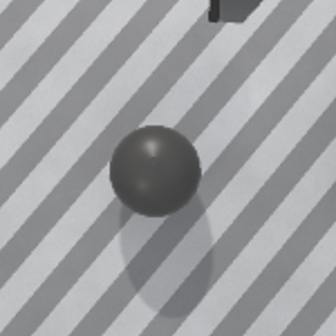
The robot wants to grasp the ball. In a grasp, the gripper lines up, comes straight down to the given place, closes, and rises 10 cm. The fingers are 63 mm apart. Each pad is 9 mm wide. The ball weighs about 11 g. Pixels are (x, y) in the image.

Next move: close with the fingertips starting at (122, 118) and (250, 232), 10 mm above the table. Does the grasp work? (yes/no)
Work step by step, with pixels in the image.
Way in: clear.
The fingers overlap it by 23 mm from their tips.
Width at the pads: 31 mm
Once gripped, the pads press on it about 20° from head-on.
Weight: about 11 g
Center of mass: (155, 171), 7 mm horizontally from the middle of where it's gripped
The pads can hold that.
Answer: yes
